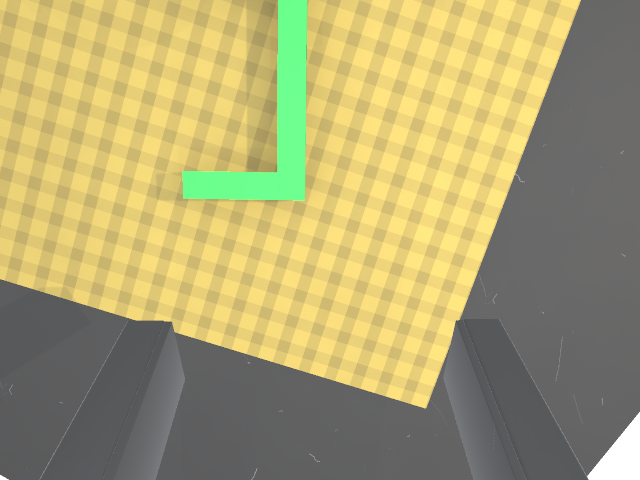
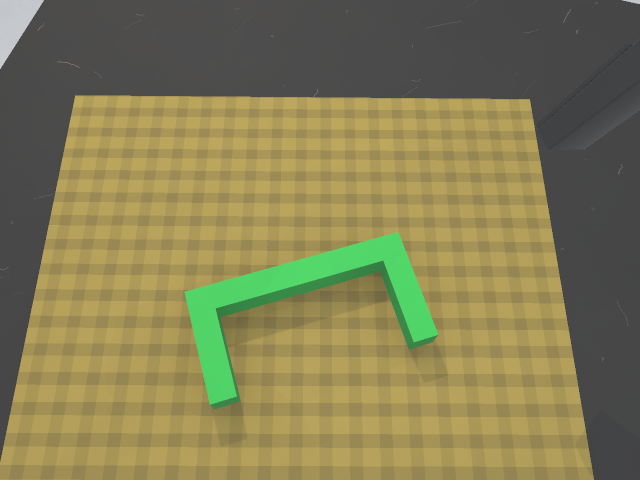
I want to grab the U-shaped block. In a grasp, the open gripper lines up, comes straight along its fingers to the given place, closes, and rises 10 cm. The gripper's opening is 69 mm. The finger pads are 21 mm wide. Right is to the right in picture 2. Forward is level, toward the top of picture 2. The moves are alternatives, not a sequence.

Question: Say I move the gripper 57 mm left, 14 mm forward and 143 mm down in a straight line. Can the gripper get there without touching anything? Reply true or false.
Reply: false

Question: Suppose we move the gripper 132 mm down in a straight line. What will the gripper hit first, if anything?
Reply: Nothing

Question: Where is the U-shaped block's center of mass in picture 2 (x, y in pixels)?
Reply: (304, 300)

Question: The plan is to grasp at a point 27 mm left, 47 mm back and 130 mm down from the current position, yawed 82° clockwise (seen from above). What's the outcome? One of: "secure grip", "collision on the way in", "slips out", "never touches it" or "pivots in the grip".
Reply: never touches it

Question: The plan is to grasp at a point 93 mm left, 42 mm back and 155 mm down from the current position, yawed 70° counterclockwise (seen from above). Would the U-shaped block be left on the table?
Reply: Yes.

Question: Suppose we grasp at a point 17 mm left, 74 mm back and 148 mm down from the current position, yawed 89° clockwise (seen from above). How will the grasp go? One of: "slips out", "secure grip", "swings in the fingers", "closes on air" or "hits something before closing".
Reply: secure grip
